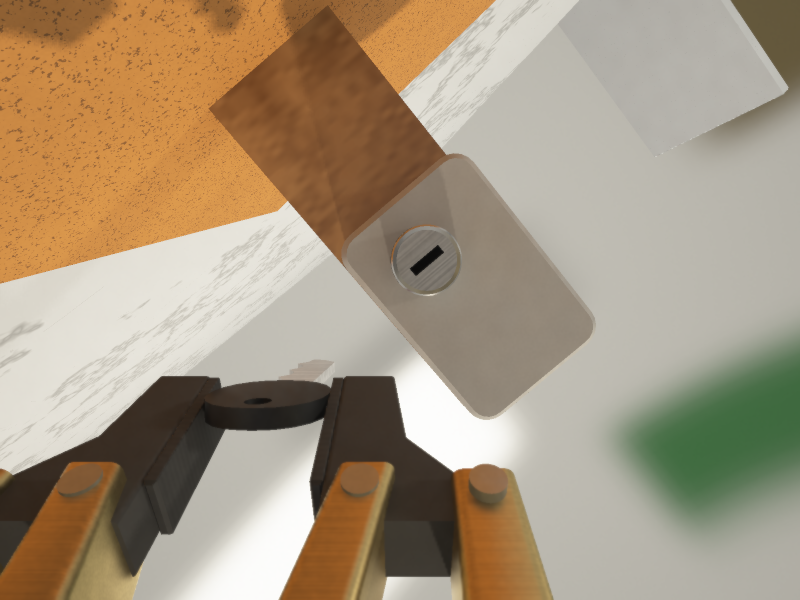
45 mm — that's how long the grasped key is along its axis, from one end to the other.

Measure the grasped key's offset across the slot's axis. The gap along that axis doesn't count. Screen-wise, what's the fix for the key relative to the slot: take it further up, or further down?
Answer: Take it further up on the screen.
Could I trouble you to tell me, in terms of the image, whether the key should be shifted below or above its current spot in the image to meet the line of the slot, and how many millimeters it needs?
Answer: Above, 24.4 mm
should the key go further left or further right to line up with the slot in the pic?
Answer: further right
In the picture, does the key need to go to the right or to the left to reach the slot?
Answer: It needs to go to the right.
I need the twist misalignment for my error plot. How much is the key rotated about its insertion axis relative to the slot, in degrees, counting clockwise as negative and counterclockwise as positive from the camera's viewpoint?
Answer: -40°
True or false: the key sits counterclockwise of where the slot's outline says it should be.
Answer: False.
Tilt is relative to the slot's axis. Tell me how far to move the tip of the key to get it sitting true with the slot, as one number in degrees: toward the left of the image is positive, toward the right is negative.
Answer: 5°
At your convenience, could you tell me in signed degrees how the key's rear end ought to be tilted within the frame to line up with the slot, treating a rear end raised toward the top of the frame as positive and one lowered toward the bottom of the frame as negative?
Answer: -5°
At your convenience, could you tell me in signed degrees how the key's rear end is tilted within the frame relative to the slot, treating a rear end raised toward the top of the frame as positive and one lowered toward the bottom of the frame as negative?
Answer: +5°
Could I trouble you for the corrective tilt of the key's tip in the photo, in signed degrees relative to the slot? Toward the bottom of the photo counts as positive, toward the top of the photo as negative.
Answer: -5°
